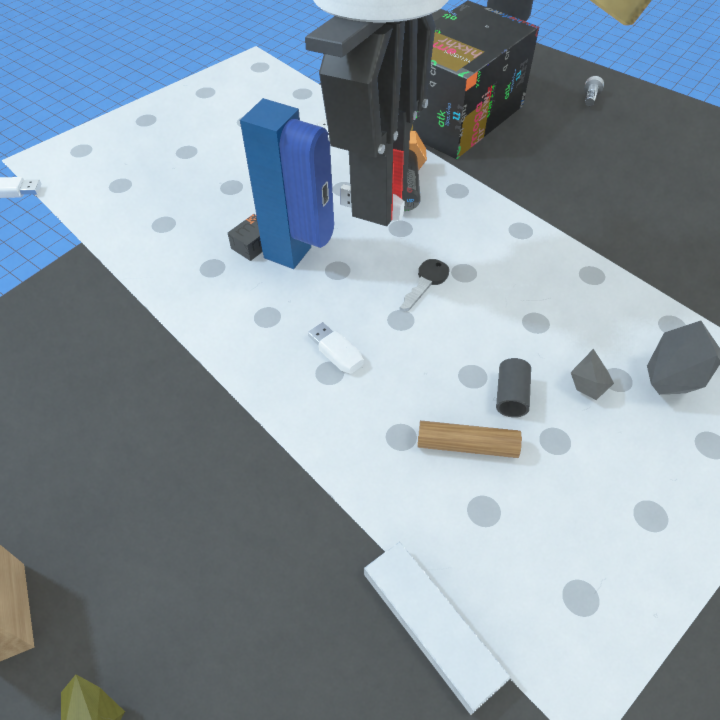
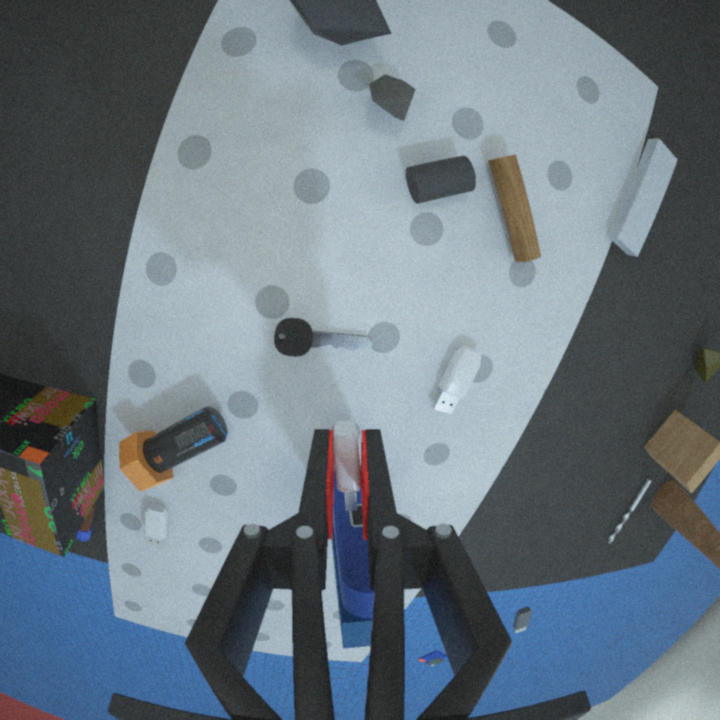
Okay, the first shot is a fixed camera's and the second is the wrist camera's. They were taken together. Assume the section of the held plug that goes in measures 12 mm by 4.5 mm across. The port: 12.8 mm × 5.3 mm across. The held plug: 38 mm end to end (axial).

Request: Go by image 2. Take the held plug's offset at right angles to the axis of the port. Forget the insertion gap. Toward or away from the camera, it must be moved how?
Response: Away from the camera
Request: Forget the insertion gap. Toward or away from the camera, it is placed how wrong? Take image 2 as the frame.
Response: Too much toward the camera
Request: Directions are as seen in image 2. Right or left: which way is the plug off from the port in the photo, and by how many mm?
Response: Left, 2.9 mm
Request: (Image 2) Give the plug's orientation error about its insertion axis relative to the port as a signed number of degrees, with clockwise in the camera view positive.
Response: 5°
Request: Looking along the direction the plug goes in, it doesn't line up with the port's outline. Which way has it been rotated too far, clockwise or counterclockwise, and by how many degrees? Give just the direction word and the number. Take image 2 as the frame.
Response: clockwise 5
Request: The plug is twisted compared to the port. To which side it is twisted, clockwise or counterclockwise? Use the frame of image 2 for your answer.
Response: Clockwise
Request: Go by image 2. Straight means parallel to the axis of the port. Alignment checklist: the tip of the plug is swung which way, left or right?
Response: right
